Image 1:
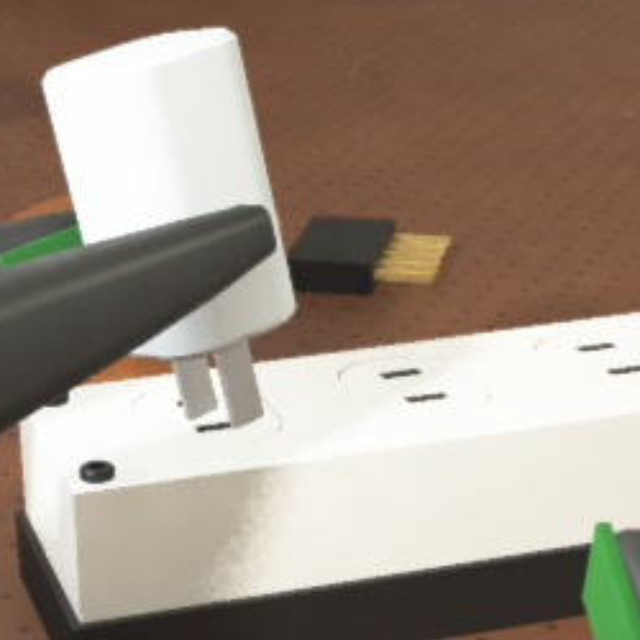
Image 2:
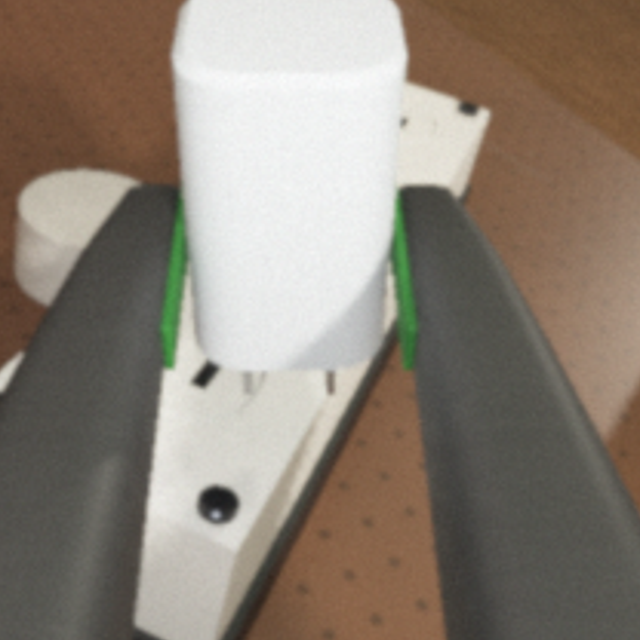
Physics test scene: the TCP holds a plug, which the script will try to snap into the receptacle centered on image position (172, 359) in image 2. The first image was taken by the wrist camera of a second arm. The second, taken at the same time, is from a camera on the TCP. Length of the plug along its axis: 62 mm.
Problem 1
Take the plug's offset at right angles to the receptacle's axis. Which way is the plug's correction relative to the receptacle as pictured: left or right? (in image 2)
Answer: Left
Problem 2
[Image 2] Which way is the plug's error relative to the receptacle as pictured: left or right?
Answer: Right
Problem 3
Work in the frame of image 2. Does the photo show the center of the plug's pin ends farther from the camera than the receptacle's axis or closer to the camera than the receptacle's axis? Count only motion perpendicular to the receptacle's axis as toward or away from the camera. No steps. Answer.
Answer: Closer
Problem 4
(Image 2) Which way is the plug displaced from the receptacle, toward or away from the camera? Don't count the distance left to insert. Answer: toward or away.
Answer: toward
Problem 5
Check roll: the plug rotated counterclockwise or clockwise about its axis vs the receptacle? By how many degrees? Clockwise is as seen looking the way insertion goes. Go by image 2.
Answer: Counterclockwise, 22 deg
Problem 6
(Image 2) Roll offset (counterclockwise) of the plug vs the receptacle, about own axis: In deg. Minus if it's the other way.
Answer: +22
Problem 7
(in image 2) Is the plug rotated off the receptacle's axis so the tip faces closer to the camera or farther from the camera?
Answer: Farther
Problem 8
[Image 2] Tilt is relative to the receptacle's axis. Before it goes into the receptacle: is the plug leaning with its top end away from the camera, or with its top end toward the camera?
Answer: toward
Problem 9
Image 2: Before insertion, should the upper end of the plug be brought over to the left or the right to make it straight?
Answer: right
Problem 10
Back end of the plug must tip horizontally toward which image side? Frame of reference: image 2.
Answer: Right
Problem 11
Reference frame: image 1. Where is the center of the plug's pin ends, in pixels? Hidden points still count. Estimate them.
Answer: (225, 419)
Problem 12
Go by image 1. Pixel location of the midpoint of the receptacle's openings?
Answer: (206, 413)
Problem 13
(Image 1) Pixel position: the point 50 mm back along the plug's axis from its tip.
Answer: (155, 127)
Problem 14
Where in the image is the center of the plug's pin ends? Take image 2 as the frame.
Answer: (289, 381)
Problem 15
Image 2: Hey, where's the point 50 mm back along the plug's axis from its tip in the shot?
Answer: (289, 110)
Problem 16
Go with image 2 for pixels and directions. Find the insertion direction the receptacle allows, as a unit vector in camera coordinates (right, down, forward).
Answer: [-0.20, 0.84, 0.51]
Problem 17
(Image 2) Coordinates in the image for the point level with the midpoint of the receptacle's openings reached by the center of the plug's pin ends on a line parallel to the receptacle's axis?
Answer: (279, 417)
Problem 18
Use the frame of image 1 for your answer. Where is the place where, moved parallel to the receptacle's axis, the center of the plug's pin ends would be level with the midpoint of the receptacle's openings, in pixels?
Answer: (225, 459)
